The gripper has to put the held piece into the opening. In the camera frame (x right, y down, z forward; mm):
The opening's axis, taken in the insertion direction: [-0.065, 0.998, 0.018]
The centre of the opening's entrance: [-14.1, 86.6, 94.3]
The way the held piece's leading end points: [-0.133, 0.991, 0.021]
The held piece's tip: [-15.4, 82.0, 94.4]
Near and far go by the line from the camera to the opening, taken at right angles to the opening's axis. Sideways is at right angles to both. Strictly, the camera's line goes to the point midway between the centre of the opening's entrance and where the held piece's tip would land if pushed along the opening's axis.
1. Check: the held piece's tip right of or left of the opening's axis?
left

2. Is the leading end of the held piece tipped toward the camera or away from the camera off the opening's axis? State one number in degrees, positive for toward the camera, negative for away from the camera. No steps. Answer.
-1

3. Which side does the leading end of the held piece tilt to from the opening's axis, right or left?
left
